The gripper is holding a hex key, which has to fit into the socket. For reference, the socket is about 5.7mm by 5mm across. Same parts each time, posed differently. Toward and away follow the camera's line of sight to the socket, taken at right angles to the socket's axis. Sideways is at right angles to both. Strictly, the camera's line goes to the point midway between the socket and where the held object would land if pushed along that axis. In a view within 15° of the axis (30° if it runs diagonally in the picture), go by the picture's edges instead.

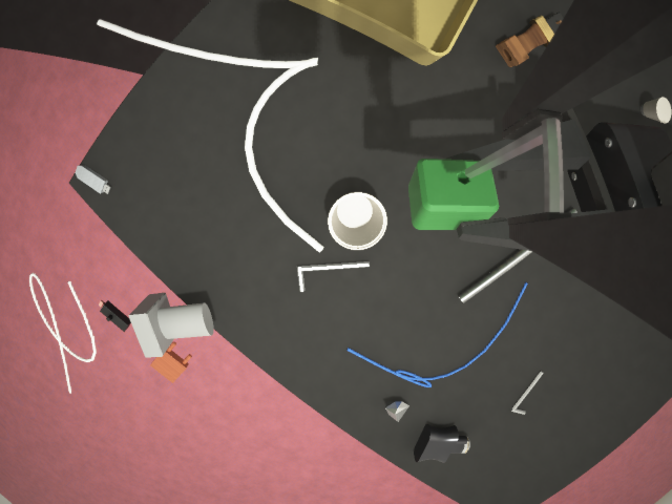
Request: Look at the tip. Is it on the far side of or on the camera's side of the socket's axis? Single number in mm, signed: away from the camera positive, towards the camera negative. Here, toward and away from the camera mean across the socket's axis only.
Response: -0.9
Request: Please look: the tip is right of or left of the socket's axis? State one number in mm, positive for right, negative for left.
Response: 1.1
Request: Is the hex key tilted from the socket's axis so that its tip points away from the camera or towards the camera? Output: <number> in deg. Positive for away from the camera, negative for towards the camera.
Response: 15
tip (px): (470, 172)
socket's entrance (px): (463, 177)

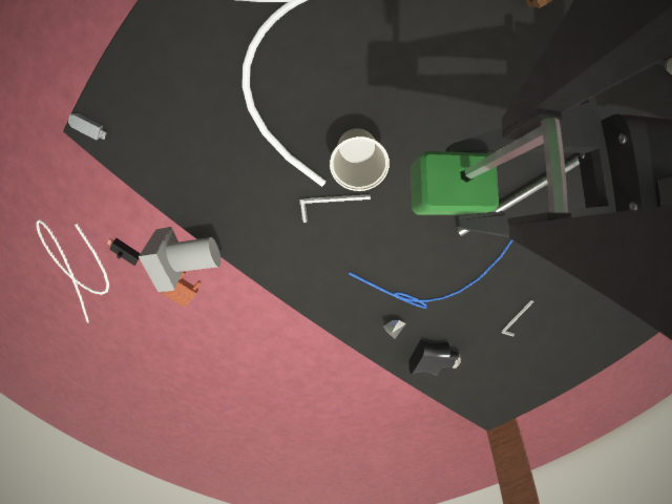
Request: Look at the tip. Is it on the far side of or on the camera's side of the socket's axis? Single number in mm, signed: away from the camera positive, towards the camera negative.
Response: 0.0
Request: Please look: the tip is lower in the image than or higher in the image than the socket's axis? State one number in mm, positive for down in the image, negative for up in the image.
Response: 0.0
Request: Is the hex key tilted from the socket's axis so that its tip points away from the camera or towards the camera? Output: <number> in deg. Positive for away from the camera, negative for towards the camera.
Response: 0
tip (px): (470, 172)
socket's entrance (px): (466, 174)

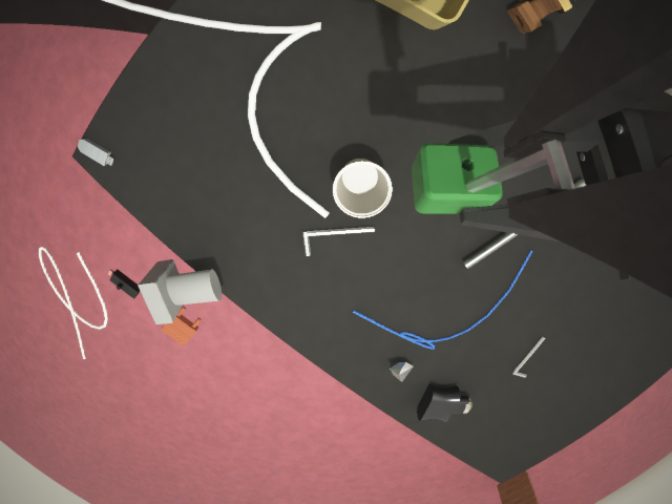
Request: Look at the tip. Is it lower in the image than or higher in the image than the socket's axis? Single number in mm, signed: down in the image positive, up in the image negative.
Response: 10.1
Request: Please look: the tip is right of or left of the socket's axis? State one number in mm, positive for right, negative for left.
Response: 0.1
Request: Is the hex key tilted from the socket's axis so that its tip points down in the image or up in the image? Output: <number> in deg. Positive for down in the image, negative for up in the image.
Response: -10
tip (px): (470, 186)
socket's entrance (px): (467, 164)

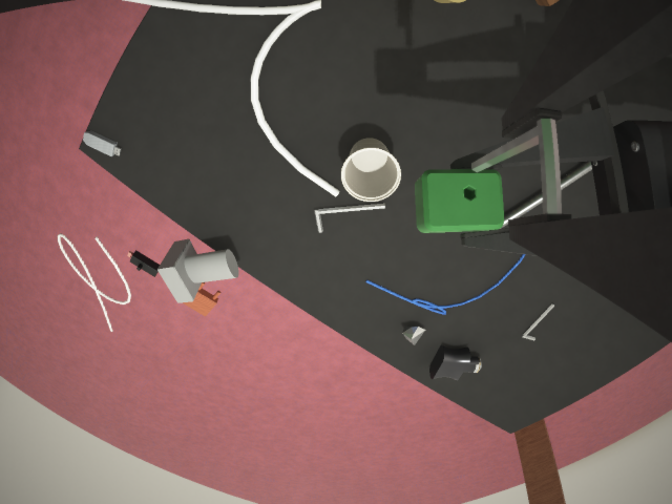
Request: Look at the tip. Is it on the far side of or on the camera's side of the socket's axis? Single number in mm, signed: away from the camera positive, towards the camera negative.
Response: 8.3
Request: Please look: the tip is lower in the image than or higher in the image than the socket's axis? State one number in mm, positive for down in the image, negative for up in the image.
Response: -7.9
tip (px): (476, 166)
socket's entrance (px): (469, 192)

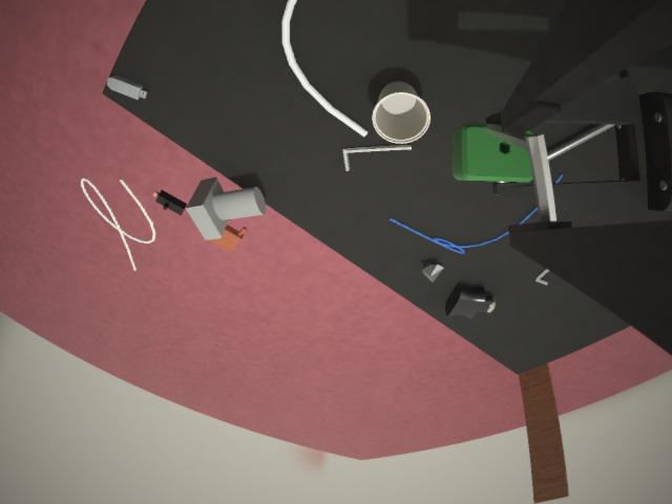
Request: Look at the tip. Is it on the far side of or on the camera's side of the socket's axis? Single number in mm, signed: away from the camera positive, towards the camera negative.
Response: -6.9
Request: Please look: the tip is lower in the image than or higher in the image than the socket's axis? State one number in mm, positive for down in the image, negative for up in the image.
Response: -9.1
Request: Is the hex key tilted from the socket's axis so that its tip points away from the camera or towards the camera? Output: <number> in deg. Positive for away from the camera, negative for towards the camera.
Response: 10
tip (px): (489, 129)
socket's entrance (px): (504, 147)

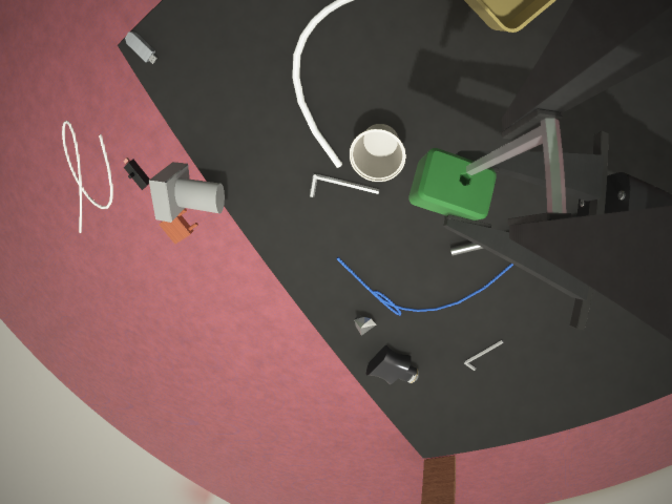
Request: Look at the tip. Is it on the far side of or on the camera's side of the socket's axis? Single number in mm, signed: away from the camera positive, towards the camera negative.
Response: -2.7
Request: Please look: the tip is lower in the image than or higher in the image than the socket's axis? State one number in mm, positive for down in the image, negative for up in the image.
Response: -2.4
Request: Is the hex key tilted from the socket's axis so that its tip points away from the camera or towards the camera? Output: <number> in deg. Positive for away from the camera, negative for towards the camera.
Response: 1
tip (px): (470, 169)
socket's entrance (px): (465, 179)

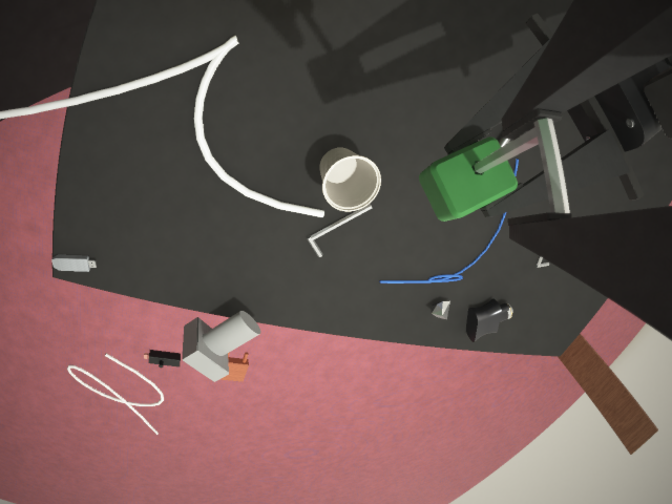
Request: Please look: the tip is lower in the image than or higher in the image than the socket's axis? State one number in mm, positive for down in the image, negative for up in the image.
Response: 0.0
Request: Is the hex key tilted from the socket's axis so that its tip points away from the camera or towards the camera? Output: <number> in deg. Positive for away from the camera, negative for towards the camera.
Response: 6
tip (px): (479, 167)
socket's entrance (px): (478, 167)

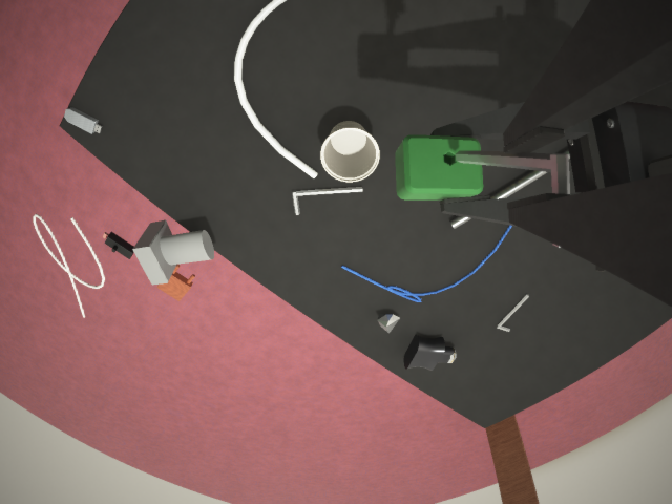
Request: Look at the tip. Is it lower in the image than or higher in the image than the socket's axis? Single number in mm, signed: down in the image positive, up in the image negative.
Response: 0.7
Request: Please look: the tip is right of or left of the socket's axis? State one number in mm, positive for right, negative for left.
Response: 2.4
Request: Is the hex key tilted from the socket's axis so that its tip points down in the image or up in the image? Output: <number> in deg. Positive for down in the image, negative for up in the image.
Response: -14
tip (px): (460, 156)
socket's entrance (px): (449, 157)
